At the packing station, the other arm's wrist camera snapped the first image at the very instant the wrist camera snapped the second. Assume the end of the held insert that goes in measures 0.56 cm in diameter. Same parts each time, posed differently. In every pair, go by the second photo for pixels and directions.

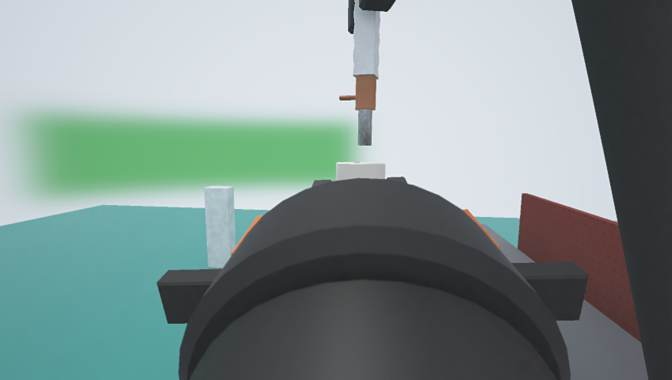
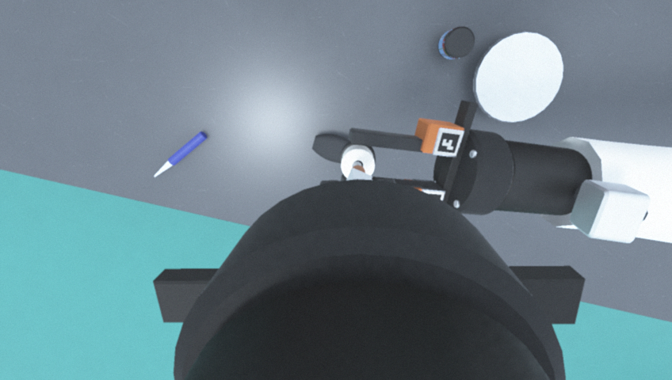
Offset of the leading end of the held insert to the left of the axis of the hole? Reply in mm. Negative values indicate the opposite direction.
+1
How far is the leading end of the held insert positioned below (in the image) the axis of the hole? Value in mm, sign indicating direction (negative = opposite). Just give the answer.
-2
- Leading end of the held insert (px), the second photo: (356, 165)

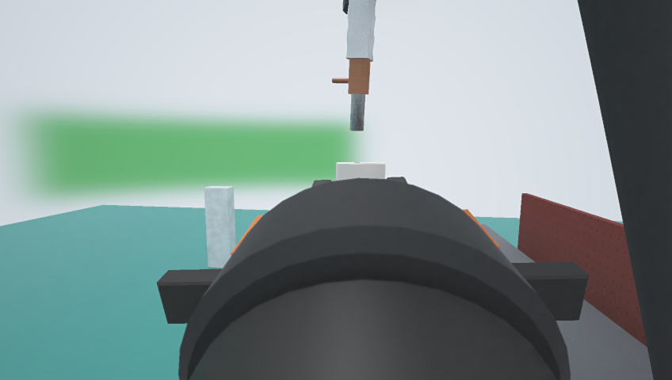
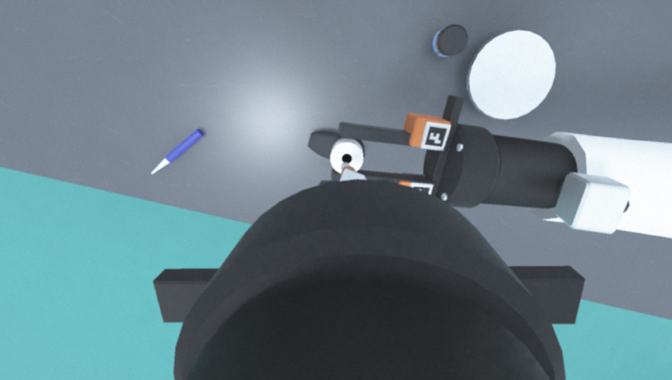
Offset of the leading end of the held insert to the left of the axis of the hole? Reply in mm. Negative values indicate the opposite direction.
+1
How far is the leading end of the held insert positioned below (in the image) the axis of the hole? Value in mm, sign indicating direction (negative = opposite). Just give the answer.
+2
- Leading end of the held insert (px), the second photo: (345, 166)
